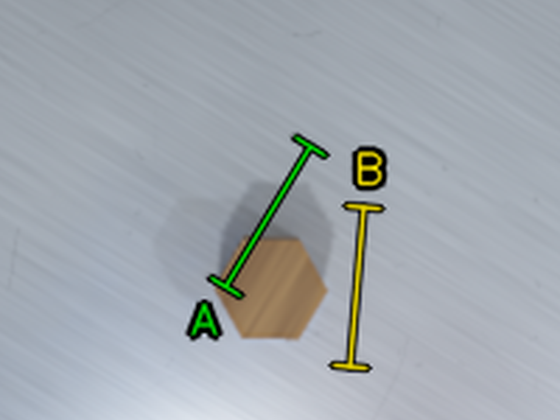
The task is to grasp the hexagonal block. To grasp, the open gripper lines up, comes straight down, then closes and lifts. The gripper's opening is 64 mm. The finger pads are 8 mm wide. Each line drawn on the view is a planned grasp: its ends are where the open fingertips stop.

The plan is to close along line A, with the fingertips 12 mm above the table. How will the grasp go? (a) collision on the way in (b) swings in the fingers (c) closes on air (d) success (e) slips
a
